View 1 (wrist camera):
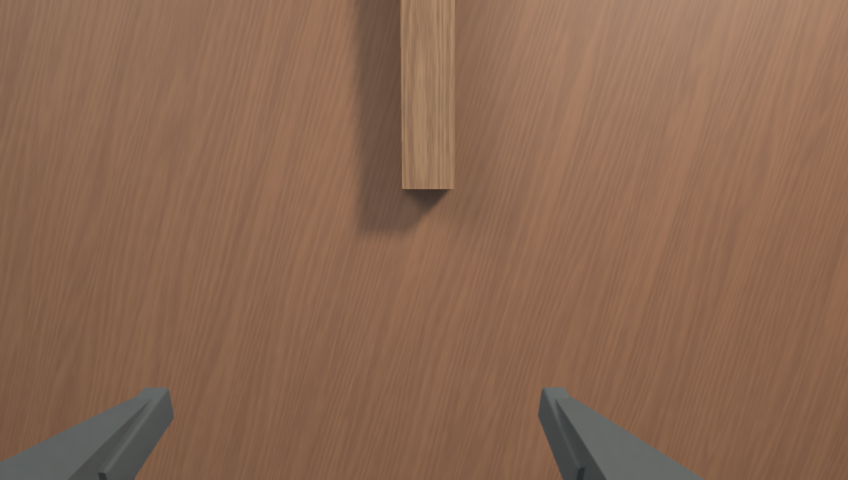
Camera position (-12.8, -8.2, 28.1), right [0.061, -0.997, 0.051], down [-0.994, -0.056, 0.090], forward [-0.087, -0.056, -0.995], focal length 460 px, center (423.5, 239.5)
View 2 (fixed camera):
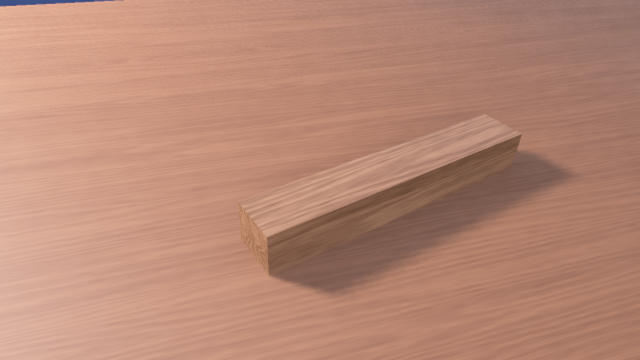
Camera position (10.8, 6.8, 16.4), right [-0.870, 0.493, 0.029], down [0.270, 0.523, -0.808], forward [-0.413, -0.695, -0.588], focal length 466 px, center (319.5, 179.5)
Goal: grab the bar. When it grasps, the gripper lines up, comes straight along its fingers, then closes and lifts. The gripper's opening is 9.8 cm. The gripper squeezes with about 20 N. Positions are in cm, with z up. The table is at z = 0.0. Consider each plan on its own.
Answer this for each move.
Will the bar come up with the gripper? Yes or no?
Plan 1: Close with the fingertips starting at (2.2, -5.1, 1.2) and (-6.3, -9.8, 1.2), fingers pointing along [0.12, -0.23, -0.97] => No
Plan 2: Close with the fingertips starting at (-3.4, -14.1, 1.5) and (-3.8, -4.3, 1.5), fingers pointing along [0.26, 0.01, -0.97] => Yes
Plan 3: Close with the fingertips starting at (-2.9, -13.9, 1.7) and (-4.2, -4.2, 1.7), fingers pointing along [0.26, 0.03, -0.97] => Yes
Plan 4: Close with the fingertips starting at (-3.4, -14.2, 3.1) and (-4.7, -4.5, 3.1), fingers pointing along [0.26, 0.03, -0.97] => No
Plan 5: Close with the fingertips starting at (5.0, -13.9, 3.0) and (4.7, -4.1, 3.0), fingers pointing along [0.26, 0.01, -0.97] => No
